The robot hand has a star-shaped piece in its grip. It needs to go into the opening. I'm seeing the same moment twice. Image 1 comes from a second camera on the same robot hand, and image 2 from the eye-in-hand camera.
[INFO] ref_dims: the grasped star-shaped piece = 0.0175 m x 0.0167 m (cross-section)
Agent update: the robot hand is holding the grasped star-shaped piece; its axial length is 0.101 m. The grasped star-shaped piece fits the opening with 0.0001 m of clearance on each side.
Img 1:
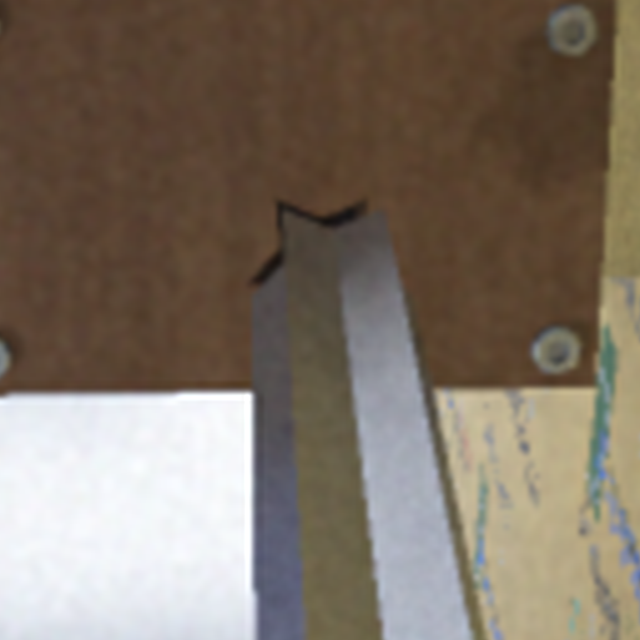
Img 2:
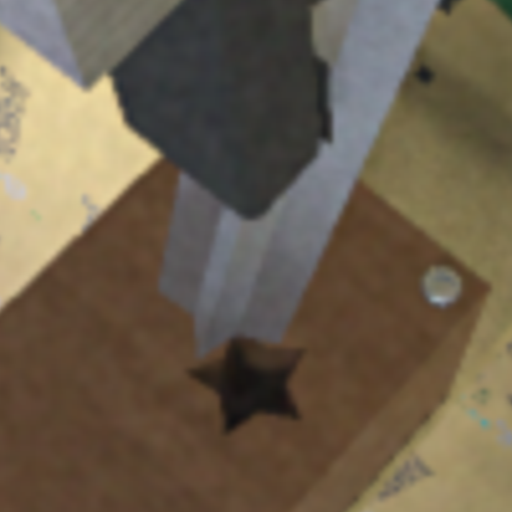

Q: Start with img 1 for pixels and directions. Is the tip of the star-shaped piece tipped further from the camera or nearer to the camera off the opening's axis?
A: Nearer
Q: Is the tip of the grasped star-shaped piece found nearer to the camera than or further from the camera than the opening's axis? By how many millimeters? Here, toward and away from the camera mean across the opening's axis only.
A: Nearer, 5 mm
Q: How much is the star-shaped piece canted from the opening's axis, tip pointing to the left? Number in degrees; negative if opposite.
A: -1
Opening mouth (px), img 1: x=321, y=259
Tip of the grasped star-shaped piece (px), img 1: x=332, y=273
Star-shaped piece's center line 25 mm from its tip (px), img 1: x=345, y=382
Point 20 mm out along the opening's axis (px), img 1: x=330, y=313
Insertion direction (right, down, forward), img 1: [-0.10, -0.27, 0.96]
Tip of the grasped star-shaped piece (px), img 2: x=227, y=298
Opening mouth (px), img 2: x=251, y=378
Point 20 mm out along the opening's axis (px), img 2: x=255, y=328
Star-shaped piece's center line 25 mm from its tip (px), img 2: x=247, y=235
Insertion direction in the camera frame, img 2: [-0.11, 0.42, 0.90]
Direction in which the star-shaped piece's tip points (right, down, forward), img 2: [-0.19, 0.35, 0.92]
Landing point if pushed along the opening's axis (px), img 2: x=224, y=355
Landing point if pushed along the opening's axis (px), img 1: x=323, y=218
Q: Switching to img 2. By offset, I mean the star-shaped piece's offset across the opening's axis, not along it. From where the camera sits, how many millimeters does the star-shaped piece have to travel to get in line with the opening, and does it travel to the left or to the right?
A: 4 mm, to the right
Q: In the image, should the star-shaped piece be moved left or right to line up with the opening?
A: Right
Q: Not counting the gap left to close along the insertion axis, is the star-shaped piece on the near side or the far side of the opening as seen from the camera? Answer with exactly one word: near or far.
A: far
